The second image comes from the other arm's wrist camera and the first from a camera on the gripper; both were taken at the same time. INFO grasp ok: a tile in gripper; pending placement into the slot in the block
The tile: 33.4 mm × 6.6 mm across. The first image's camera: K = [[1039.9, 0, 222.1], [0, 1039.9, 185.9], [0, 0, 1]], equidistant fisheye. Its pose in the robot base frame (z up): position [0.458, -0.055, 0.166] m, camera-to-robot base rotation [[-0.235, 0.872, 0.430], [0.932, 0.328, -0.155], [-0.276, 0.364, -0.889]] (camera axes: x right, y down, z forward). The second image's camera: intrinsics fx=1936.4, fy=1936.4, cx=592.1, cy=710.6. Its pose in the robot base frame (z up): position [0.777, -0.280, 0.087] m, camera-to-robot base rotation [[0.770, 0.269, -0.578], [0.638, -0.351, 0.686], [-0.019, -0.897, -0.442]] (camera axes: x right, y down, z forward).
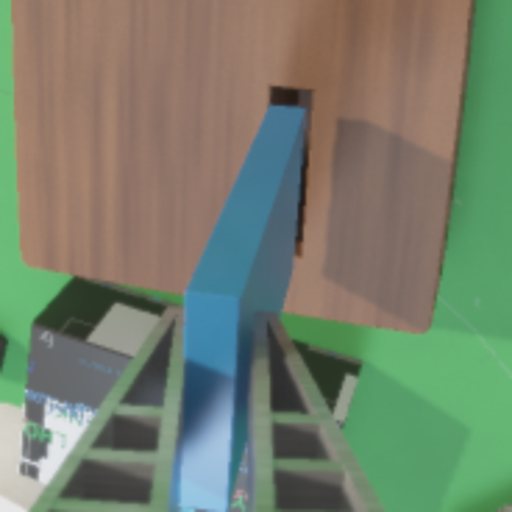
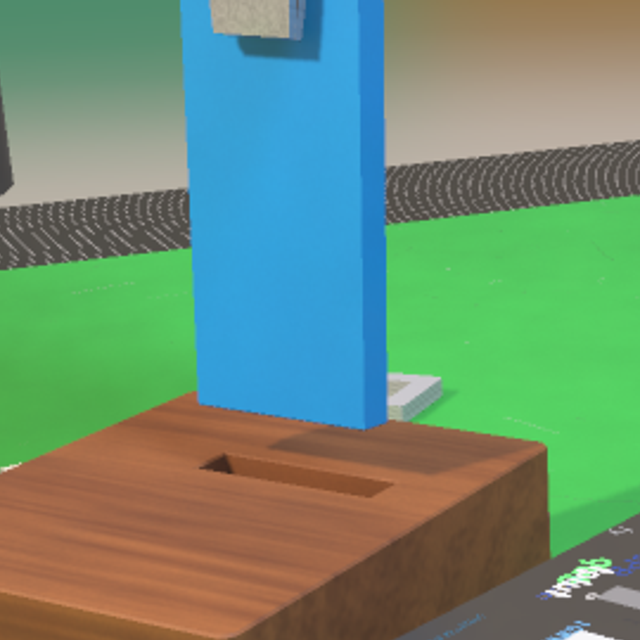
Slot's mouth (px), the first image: (286, 173)
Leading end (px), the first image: (281, 190)
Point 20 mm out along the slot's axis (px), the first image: (261, 213)
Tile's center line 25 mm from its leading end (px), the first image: (262, 248)
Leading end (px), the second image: (291, 413)
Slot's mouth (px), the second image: (295, 474)
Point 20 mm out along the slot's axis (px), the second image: (284, 356)
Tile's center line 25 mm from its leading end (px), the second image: (287, 260)
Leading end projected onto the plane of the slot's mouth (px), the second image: (297, 471)
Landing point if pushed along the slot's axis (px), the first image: (293, 172)
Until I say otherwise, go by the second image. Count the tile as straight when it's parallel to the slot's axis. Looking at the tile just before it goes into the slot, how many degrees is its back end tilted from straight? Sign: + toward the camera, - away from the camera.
-5°
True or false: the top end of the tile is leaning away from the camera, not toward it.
True
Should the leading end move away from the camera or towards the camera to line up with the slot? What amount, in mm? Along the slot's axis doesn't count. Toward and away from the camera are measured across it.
1.4 mm towards
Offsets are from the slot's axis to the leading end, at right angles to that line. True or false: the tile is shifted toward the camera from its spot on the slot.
False
